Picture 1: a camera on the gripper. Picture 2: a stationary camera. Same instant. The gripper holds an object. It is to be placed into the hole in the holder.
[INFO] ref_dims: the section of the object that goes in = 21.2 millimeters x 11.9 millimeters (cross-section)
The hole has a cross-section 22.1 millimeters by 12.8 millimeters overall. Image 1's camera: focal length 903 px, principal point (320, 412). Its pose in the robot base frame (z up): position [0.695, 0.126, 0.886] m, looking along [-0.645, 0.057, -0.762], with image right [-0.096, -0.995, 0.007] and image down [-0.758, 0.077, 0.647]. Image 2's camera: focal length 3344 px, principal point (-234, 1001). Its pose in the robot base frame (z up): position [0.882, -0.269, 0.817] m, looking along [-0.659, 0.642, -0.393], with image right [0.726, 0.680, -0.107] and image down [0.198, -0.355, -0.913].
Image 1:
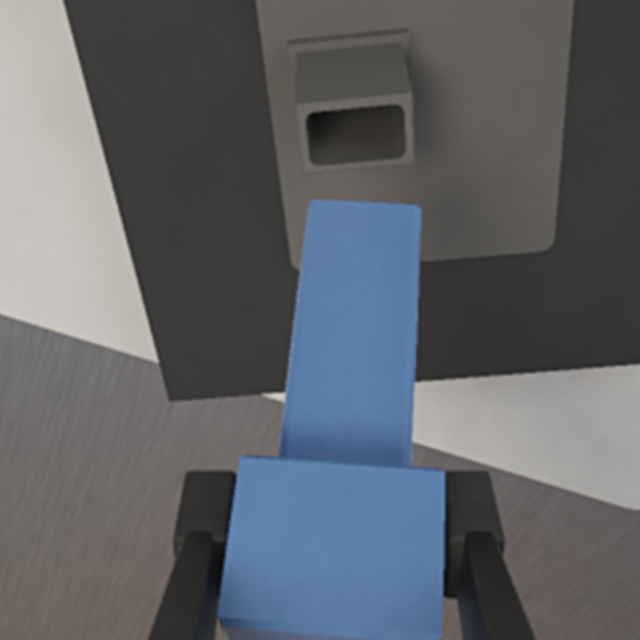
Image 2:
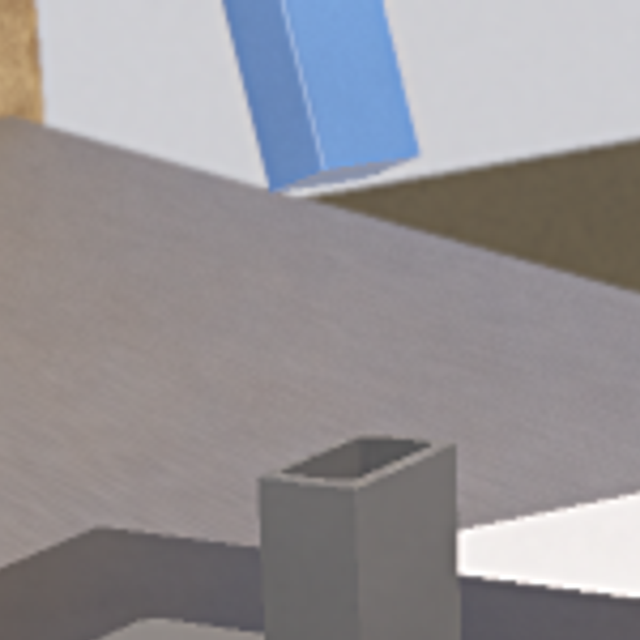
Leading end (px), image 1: (363, 224)
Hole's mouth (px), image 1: (356, 135)
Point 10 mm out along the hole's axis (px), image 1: (357, 154)
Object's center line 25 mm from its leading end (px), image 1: (355, 332)
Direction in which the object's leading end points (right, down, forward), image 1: [0.08, -0.87, 0.49]
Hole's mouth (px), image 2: (357, 458)
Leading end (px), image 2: (345, 174)
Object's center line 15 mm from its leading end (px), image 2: (319, 68)
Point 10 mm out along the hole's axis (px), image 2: (354, 389)
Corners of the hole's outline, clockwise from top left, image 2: (275, 473), (362, 435), (437, 443), (350, 482)
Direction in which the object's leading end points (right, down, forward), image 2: [0.26, 0.96, 0.07]
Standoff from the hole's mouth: 40.4 mm
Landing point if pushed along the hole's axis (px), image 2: (356, 458)
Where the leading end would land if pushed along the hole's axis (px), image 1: (356, 136)
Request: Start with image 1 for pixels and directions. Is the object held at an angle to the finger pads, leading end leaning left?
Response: No
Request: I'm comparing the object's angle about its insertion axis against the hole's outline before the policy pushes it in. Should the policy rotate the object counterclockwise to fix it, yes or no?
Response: Yes.
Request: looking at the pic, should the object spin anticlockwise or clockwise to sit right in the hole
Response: anticlockwise
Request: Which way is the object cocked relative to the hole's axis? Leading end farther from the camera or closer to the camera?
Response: Closer
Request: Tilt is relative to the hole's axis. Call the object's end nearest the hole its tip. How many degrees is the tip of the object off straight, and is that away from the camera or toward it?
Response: 19.3°, toward the camera
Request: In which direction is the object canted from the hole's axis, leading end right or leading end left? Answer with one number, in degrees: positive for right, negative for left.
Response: 7.4
